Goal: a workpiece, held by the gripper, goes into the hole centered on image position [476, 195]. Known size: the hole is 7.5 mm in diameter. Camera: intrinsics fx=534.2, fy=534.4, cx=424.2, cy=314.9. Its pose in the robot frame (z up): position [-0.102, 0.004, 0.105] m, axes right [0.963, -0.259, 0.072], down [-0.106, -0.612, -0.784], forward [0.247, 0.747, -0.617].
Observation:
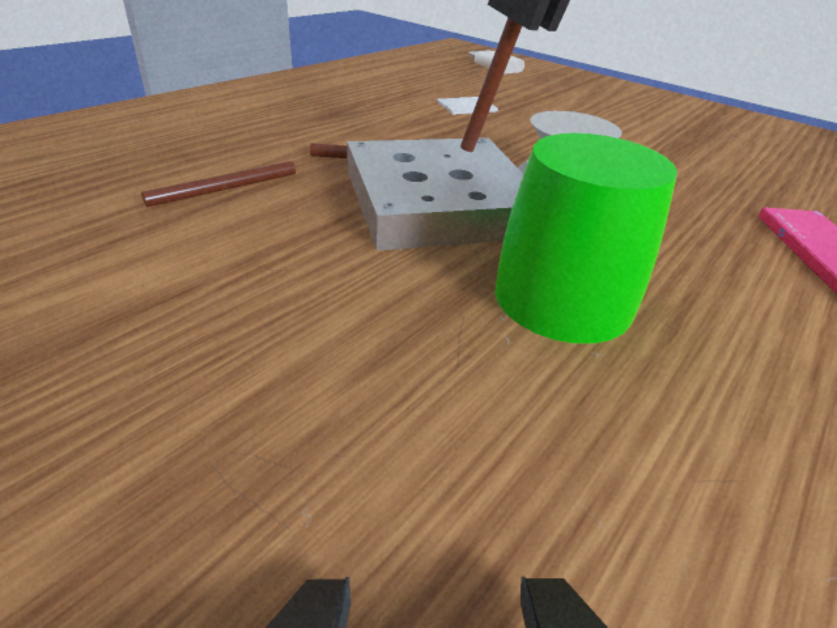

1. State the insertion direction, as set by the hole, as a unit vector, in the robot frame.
[0.00, 0.00, -1.00]
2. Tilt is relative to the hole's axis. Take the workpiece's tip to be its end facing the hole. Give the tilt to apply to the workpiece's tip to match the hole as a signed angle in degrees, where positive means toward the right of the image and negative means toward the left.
+13°
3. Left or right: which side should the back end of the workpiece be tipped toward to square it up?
Left
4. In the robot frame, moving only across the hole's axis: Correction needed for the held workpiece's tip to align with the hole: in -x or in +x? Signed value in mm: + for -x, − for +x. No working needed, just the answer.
5.5
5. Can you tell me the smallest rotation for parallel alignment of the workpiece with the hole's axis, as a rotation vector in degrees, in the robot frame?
[-9, -11, 0]
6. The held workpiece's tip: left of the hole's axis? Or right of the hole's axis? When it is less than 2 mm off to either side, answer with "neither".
Left
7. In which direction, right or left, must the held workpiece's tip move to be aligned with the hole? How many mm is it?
Right, 6.6 mm
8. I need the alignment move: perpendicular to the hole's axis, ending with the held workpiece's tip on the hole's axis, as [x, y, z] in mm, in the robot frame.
[-5.5, -31.1, 0.0]
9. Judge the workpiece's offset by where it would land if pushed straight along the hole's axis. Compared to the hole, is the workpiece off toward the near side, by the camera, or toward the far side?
Toward the far side, 30.9 mm.
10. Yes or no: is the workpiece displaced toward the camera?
No
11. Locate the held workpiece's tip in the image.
[467, 148]
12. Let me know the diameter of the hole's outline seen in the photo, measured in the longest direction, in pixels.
19 px
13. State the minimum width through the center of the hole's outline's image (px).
8 px
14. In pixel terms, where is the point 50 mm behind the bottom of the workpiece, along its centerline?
[513, 25]
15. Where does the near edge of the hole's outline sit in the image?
[476, 200]
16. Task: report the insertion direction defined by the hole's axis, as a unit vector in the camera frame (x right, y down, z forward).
[-0.07, 0.78, 0.62]
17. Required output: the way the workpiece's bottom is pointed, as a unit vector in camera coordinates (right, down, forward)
[-0.29, 0.69, 0.66]
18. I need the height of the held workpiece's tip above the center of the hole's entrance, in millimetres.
6.8 mm
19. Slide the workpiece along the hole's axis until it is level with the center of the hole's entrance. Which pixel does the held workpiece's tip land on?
[465, 163]
